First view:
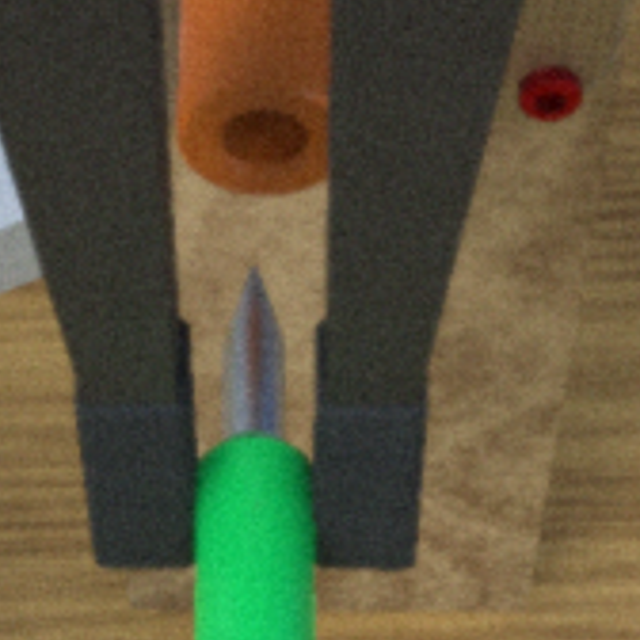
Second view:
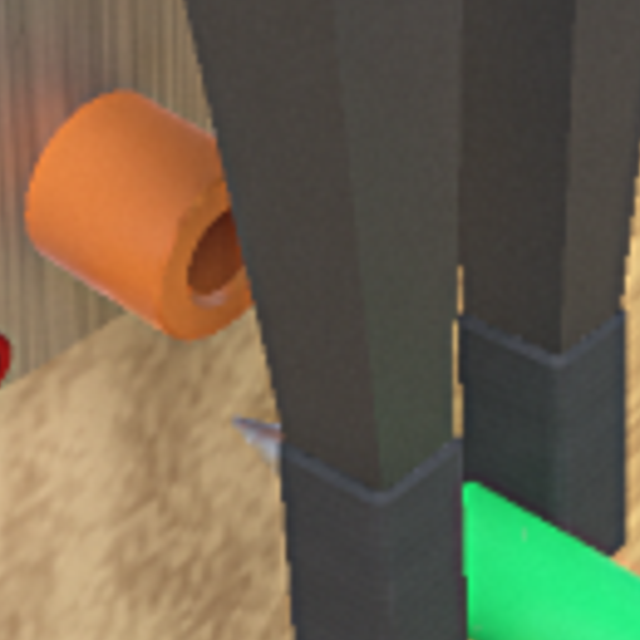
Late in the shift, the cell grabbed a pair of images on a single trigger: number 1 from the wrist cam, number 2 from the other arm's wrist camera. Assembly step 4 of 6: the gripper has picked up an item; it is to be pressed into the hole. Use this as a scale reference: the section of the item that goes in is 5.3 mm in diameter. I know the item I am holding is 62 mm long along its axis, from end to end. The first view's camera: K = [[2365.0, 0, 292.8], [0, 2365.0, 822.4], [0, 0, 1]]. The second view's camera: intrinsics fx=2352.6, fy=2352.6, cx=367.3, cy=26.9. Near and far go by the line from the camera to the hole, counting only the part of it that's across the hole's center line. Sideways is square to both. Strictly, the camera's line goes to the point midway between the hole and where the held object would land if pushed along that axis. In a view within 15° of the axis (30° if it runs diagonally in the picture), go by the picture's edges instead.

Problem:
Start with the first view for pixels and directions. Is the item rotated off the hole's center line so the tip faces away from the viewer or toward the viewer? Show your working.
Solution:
If it were straight, the item would be seen about 55° from end-on
It's seen about 52° from end-on
Its rear end leans 55 - 52 = 3° toward the viewer, so its tip points away from the viewer
So: away
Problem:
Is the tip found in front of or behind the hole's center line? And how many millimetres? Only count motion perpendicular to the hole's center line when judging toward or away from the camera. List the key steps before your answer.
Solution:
The first view: tip at (253, 268), hole at (264, 144)
The second view: tip at (235, 420), hole at (227, 255)
Let g be the gap along the axis, d the offset away from the first view's camera, and s the offset to the right in the first view
s ≈ -0.7 mm
In the first view it looks 10.3 mm out along the axis: 0.79 g + 0.62 d = 10.3
In the second view it looks 10.3 mm across the axis (down is positive): 0.7 d - 0.72 s = 10.3
Solving: g = 2.1 mm, d = 14.0 mm
So: 14.0 mm behind
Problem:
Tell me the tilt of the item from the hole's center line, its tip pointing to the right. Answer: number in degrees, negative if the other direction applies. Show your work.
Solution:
Tip at (253, 268)
30 mm back along its center line: (255, 572)
If it were straight, that would be at (249, 578)
The difference has a component of 5.8 px to the right
At about 12.39 px/mm, that's 5.8 / 12.39 = 0.5 mm
Its rear end leans asin(0.5 / 30) = 1° that way, so its tip points to the left
So: -1
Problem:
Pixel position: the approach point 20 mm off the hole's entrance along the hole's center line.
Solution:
(261, 355)
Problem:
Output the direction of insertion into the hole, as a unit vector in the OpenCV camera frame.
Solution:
[0.01, -0.93, 0.38]
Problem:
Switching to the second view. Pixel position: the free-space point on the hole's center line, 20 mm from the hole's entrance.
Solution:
(437, 381)
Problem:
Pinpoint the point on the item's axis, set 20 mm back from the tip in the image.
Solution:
(442, 543)
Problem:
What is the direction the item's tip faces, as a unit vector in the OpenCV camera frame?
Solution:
[-0.76, -0.34, 0.55]
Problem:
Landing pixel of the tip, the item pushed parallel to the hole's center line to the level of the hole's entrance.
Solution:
(215, 408)
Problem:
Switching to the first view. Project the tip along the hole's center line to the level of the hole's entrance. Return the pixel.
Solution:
(254, 248)
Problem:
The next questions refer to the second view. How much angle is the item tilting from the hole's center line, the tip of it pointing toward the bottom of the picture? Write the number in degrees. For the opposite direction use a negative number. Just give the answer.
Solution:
2
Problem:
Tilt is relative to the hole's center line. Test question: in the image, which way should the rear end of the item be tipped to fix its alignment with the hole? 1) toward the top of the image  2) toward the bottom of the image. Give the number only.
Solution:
2
